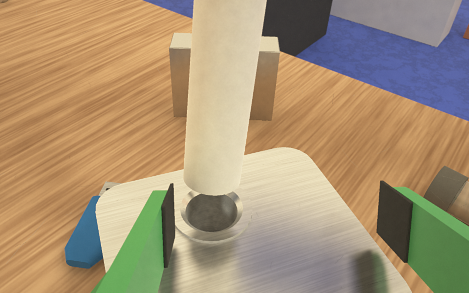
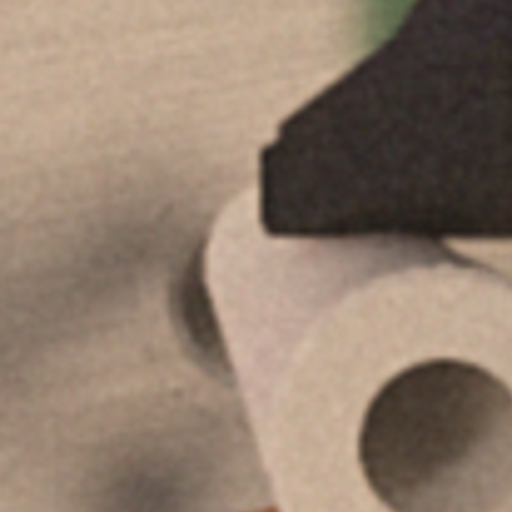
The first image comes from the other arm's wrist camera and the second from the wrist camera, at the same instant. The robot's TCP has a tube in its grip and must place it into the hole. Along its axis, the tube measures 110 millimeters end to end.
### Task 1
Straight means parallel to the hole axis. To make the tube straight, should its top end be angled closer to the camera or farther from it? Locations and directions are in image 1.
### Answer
It should be angled closer to the camera.

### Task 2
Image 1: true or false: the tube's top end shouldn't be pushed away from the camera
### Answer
true

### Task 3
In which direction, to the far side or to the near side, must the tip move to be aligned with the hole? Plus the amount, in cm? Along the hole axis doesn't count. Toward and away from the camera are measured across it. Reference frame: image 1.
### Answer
0.3 cm to the far side

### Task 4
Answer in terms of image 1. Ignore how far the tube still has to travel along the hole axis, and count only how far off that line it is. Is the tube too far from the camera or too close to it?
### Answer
Too close to the camera, by 3 mm.

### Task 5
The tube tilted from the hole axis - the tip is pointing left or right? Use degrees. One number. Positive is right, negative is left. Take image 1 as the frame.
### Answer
-5

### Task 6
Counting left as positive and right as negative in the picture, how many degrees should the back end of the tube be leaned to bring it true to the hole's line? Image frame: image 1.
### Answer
5°
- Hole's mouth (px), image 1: [211, 207]
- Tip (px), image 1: [211, 178]
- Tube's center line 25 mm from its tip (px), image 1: [218, 115]
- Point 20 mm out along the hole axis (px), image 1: [211, 170]
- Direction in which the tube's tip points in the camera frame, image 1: [-0.11, 0.86, 0.50]
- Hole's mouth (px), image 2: [265, 296]
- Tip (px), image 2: [295, 265]
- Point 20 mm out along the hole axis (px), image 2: [294, 287]
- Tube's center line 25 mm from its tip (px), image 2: [314, 288]
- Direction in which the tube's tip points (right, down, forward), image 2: [-0.15, -0.17, 0.98]
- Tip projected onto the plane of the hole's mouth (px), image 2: [267, 275]
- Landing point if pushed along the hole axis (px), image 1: [211, 212]
